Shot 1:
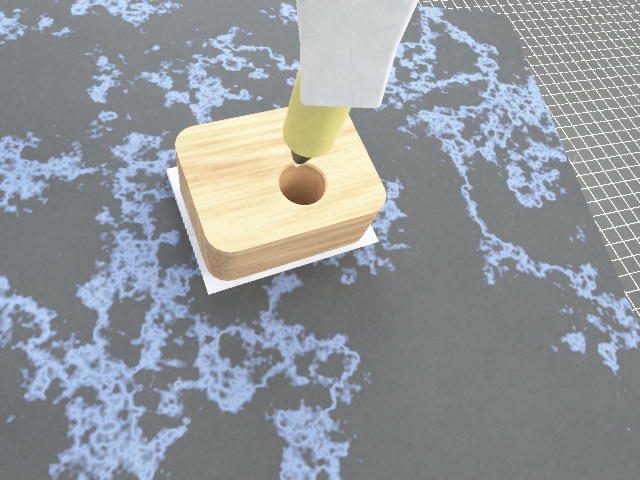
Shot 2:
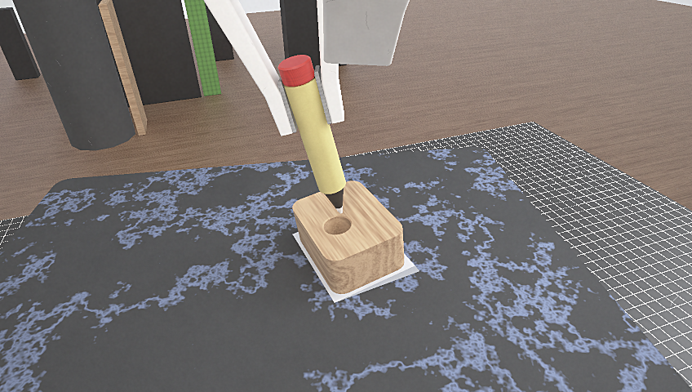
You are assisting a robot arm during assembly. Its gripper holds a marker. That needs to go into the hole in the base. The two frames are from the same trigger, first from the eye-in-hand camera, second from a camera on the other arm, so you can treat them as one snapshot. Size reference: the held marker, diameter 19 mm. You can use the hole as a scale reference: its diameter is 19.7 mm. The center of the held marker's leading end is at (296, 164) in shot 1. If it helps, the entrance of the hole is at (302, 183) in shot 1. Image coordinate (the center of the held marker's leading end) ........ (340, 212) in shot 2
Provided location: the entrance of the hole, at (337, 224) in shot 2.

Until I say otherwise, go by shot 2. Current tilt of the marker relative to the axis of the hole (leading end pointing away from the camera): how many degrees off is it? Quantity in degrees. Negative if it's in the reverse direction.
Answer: +1
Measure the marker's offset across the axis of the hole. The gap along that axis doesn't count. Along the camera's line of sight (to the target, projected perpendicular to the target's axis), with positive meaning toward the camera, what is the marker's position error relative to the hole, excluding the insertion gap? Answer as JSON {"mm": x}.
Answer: {"mm": -3.4}
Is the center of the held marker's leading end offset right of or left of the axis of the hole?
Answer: right
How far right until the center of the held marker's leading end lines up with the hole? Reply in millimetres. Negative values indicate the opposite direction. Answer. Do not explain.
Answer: -4.0
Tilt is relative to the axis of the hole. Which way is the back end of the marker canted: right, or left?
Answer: It's canted left.
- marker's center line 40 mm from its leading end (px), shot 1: (317, 110)
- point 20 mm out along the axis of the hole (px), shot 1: (311, 156)
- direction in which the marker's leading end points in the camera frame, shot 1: [-0.21, 0.30, 0.93]
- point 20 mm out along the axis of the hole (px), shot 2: (333, 202)
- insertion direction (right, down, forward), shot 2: [0.13, 0.79, 0.59]
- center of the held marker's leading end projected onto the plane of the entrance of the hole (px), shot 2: (342, 220)
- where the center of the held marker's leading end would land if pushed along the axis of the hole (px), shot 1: (294, 174)
